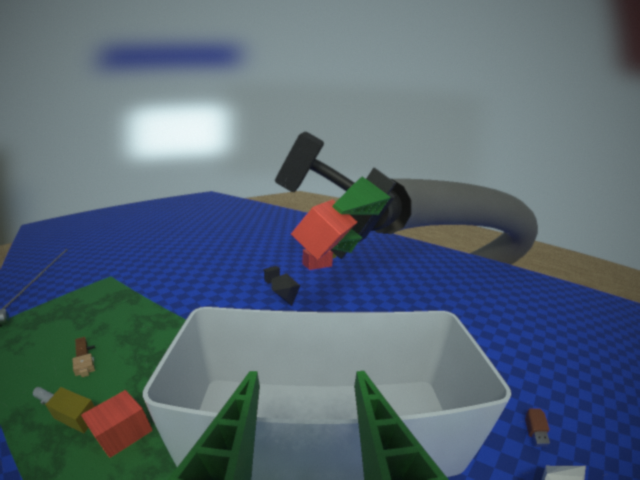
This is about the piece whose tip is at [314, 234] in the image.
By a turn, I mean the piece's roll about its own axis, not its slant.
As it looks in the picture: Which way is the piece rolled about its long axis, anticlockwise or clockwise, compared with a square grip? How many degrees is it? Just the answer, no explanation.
clockwise, 7.4°

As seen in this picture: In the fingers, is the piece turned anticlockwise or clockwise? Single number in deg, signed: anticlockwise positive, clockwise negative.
-7.4

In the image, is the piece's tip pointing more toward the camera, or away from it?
toward

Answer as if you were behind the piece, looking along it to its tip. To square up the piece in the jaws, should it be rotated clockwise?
yes
